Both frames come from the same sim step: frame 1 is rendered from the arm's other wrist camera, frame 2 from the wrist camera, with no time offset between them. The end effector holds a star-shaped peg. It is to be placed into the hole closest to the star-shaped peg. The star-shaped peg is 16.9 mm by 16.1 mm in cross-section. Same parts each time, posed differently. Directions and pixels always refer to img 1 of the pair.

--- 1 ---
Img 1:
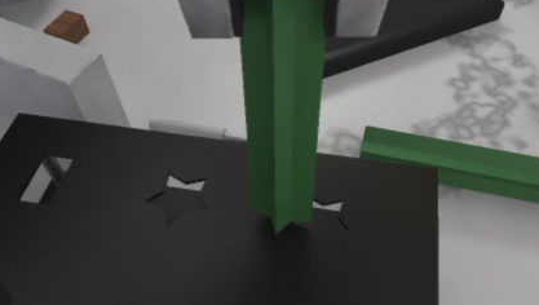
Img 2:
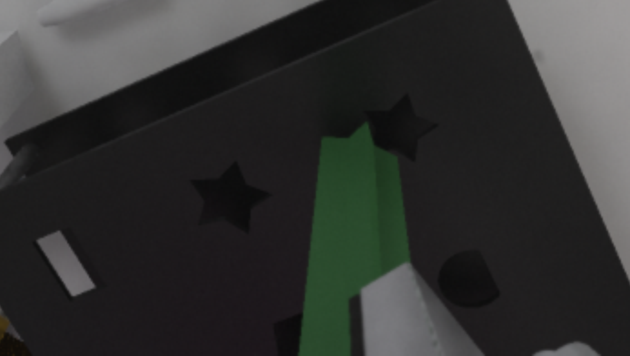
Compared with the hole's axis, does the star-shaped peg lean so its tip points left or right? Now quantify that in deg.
Left, 1°
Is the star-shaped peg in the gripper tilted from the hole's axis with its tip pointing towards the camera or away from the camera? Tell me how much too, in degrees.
Towards, 6°
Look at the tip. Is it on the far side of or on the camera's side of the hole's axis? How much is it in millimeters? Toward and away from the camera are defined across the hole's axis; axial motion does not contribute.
Far side, 0.6 mm
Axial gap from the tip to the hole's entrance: 2.9 mm

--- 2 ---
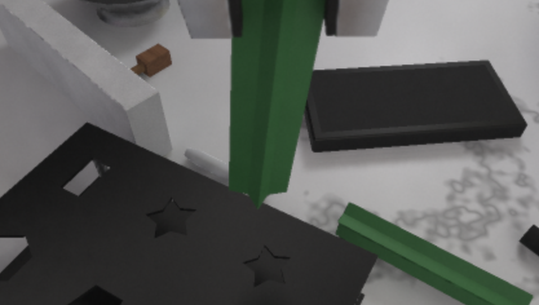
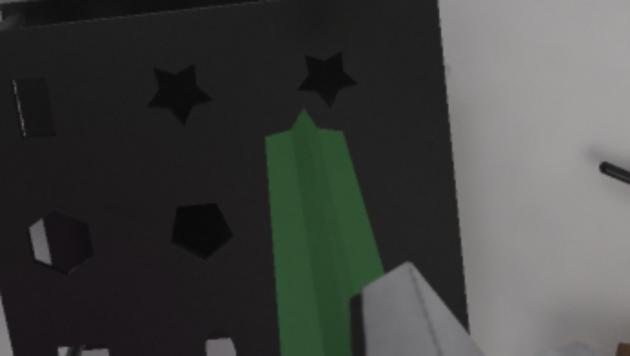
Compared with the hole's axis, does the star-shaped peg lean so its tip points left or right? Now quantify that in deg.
Left, 5°
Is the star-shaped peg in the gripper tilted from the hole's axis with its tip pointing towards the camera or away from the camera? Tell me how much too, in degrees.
Away, 6°
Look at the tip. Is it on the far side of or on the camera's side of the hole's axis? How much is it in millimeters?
Far side, 4.4 mm
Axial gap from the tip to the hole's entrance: 42.3 mm

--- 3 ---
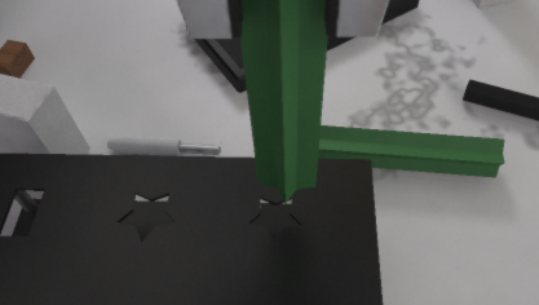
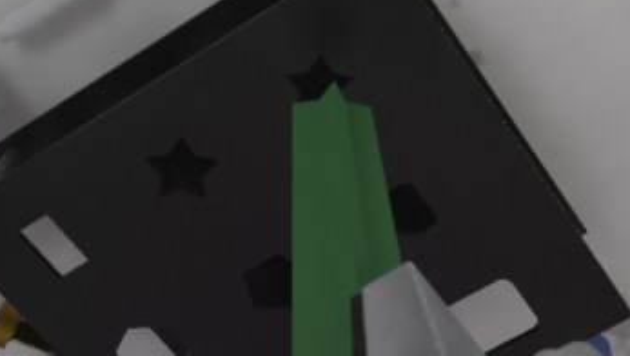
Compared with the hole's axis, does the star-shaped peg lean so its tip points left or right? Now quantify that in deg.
0°
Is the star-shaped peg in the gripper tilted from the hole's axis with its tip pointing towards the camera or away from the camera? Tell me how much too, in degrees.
Away, 2°
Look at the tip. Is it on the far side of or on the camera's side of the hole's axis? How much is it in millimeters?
Far side, 2.0 mm
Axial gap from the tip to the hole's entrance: 19.9 mm
